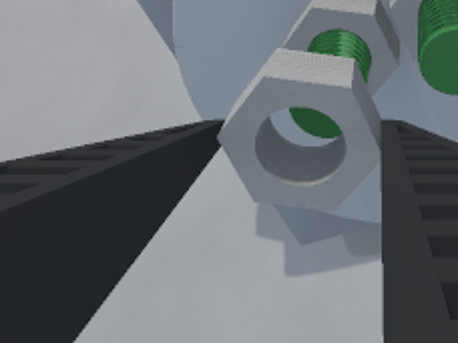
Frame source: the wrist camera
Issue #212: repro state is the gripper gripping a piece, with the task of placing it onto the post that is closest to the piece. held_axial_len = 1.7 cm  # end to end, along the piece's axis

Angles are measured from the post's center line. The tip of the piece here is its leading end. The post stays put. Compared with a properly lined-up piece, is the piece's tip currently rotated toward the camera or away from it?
The tip is rotated 6° away from the camera.
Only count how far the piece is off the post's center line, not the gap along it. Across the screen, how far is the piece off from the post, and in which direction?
3.4 mm to the left
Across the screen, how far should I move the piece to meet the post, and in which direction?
3.4 mm to the right
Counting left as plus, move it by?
-3.4 mm
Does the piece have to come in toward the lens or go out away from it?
out
